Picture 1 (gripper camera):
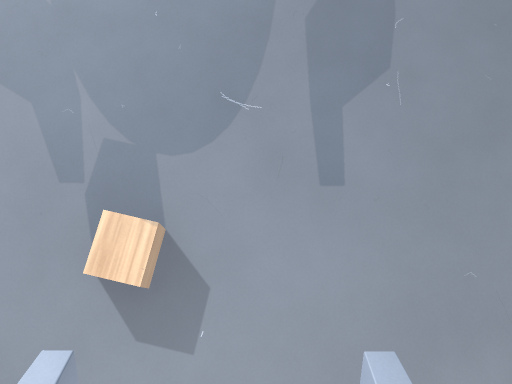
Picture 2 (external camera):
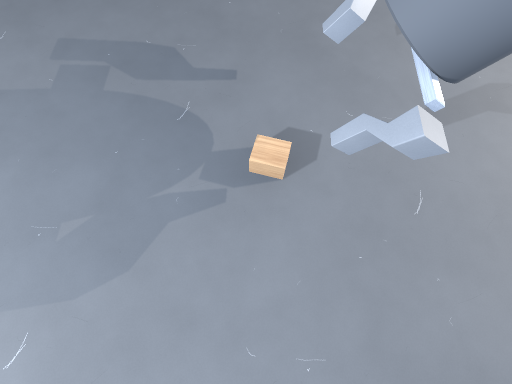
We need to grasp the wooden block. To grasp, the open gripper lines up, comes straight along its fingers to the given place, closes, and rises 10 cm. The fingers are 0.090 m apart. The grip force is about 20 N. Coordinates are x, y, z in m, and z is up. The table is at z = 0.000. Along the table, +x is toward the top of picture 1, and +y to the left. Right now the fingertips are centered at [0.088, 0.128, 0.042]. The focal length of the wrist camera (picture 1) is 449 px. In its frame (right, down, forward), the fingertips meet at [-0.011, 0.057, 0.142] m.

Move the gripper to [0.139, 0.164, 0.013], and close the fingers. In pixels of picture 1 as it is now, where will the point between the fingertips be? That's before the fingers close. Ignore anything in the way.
[137, 227]

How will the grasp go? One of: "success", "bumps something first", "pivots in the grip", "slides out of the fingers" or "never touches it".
success

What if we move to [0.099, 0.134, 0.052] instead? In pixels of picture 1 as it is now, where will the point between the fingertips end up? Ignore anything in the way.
[198, 338]
